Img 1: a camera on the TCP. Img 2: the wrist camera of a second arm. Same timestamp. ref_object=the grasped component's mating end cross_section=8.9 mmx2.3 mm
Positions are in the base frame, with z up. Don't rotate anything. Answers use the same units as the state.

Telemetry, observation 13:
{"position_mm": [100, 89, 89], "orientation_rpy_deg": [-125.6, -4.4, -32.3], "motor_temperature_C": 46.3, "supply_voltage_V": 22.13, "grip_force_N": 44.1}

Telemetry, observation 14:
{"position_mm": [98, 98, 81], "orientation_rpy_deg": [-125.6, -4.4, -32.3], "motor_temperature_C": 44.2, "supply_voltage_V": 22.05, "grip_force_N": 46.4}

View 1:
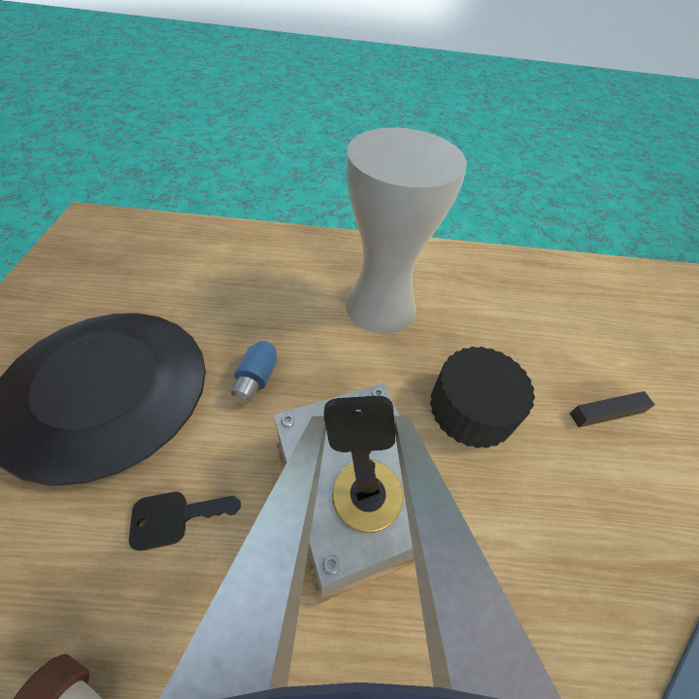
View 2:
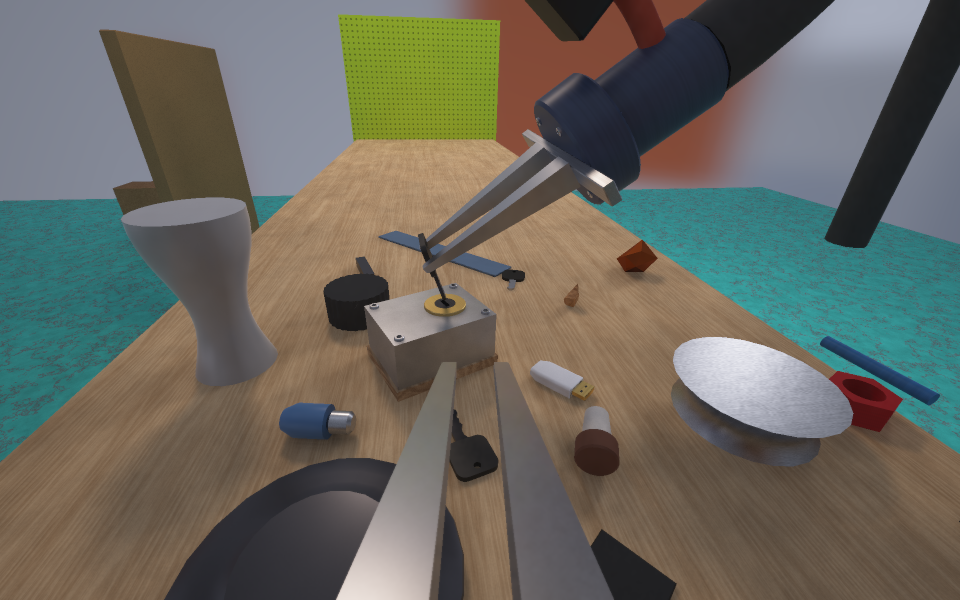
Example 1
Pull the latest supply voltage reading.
22.05 V
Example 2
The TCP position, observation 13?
[100, 89, 89]
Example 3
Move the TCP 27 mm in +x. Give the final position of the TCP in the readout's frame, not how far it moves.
[125, 98, 81]
